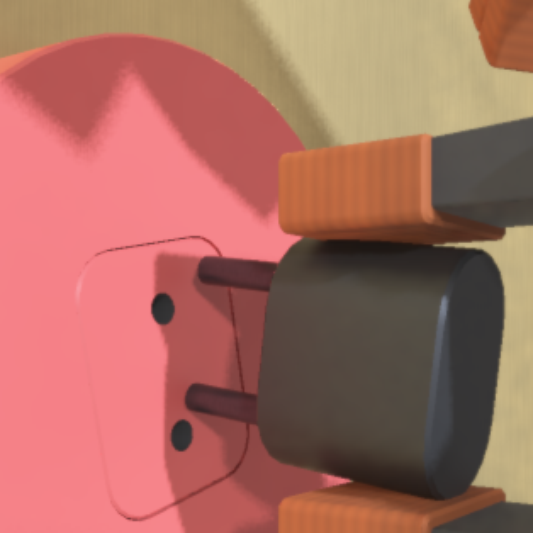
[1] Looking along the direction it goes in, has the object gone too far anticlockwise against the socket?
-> No
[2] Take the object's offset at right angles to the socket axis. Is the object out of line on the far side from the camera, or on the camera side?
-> On the far side from the camera, 3.7 mm.
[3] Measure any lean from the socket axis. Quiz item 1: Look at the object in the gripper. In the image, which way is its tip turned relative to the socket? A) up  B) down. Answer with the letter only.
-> A
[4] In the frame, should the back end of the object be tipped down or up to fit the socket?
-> up
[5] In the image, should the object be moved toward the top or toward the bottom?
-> Bottom
